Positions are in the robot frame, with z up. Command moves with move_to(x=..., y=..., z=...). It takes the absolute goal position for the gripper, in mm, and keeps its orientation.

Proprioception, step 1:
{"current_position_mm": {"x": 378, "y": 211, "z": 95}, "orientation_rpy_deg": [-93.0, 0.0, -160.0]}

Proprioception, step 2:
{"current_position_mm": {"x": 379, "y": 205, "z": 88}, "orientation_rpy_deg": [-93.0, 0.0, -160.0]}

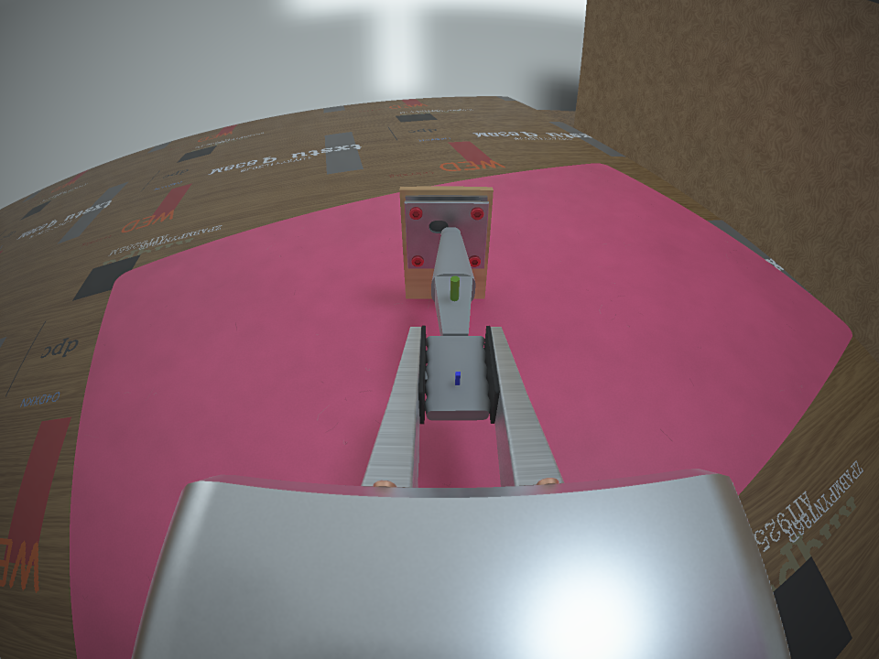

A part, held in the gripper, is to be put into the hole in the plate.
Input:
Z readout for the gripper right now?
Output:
88
